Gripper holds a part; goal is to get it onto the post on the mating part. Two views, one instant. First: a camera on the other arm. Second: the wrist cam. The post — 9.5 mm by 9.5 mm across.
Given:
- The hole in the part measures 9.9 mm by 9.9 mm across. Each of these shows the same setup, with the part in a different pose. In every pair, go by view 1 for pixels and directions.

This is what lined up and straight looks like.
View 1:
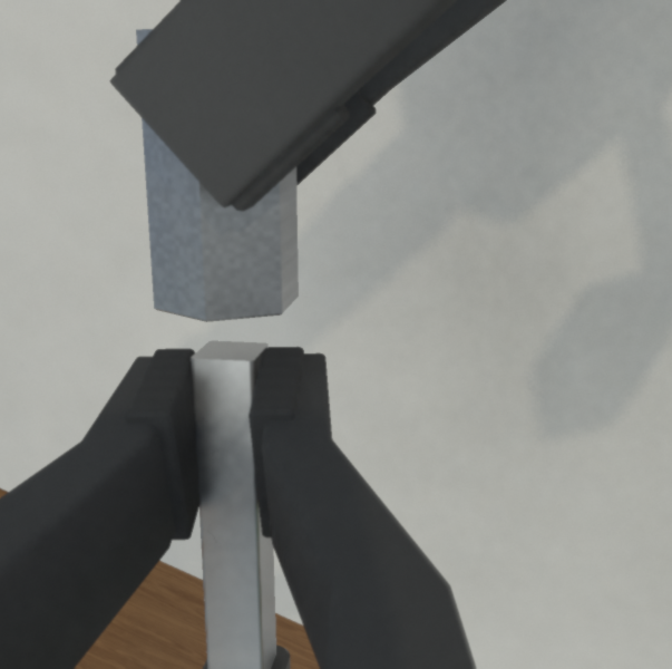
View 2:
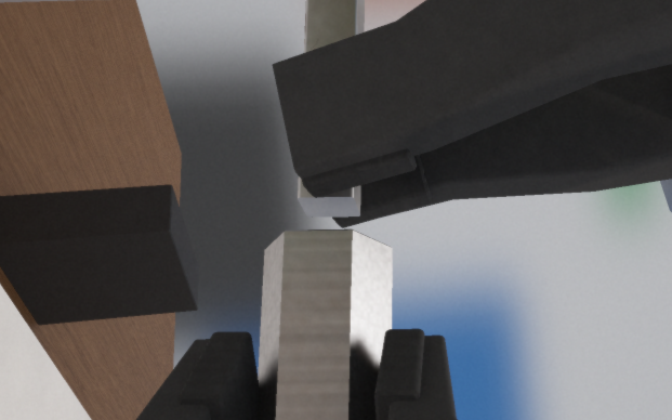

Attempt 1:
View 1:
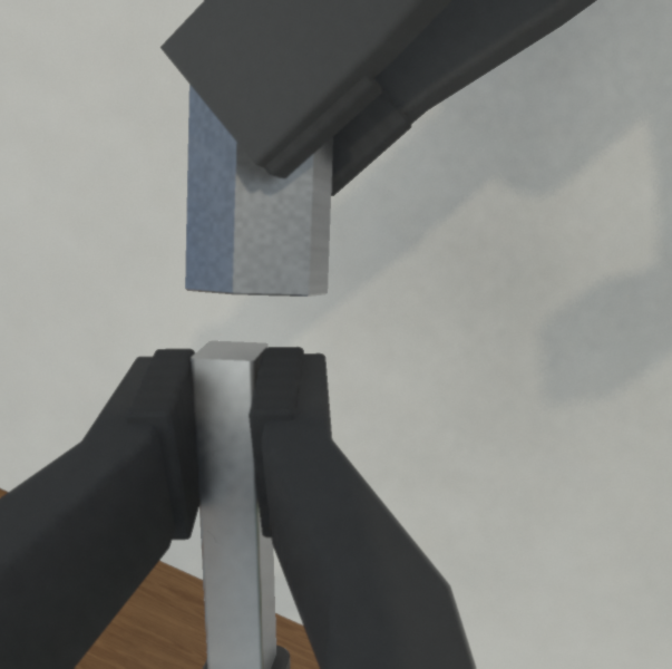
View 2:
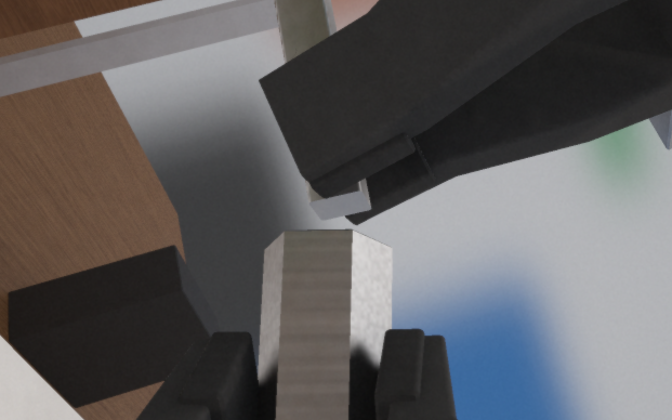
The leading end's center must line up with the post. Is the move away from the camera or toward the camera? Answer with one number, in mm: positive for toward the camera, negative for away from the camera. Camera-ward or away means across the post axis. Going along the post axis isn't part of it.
+2
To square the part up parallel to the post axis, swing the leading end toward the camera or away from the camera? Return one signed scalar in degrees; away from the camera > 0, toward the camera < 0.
+11
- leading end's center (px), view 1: (258, 292)
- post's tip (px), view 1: (230, 350)
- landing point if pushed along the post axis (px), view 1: (260, 346)
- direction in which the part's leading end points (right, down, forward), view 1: [-0.04, 1.00, 0.08]
